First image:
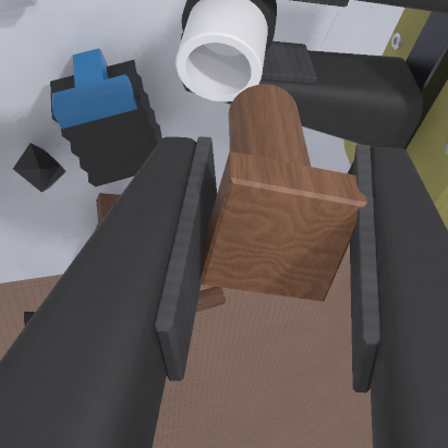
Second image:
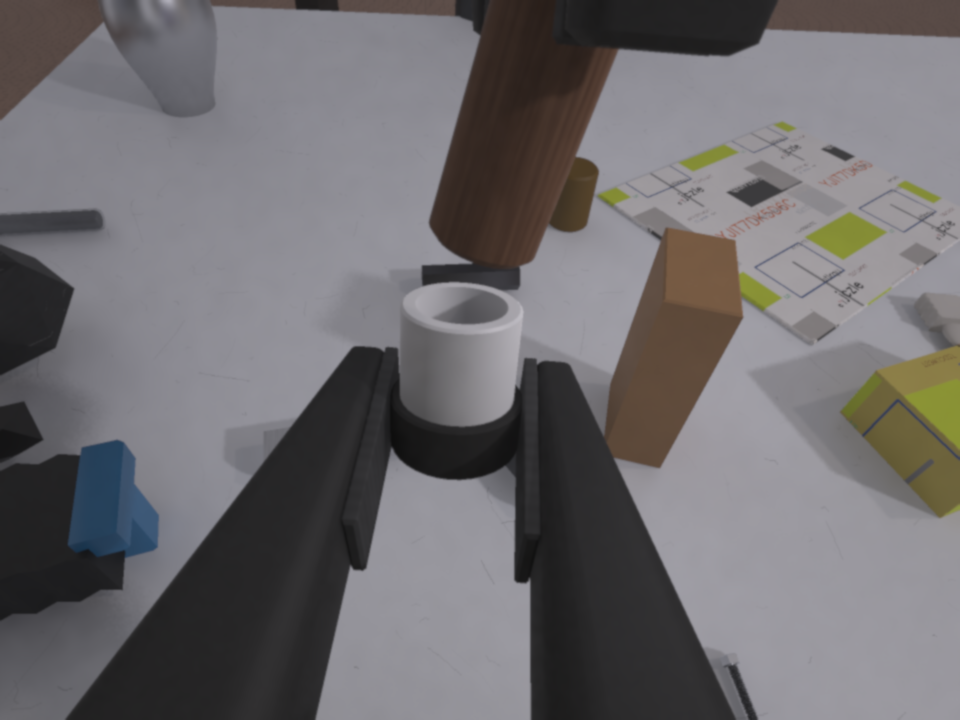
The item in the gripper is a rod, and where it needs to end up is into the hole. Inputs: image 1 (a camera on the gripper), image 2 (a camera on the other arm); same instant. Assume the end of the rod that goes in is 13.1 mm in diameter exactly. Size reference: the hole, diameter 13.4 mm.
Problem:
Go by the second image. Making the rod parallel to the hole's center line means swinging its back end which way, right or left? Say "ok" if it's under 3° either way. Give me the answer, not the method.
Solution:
Left

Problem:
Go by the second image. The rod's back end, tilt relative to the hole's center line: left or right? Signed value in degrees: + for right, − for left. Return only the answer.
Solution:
+14

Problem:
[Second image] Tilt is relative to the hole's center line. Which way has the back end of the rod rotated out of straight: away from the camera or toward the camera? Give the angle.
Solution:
Toward the camera, 6°

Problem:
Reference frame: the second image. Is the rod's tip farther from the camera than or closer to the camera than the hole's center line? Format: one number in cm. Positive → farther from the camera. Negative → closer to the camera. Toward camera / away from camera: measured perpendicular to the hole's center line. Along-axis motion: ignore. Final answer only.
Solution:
-0.99

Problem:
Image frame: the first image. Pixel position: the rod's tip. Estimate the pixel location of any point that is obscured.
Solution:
[262, 112]

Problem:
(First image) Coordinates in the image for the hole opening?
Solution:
[218, 69]

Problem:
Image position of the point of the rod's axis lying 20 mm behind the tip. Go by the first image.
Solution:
[271, 172]

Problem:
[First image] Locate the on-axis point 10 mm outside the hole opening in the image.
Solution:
[211, 101]

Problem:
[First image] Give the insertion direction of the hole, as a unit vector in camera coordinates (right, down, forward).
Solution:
[0.06, -0.69, 0.73]

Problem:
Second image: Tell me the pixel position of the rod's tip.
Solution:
[480, 245]

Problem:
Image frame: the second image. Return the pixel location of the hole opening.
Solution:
[462, 304]

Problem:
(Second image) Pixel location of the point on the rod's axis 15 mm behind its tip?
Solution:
[523, 117]

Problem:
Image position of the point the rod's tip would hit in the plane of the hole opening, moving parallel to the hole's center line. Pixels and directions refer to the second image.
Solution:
[473, 335]

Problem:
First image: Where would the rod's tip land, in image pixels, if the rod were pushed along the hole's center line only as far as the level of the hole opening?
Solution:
[267, 73]

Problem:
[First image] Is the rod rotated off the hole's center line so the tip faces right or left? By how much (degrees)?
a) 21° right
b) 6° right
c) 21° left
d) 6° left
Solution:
d
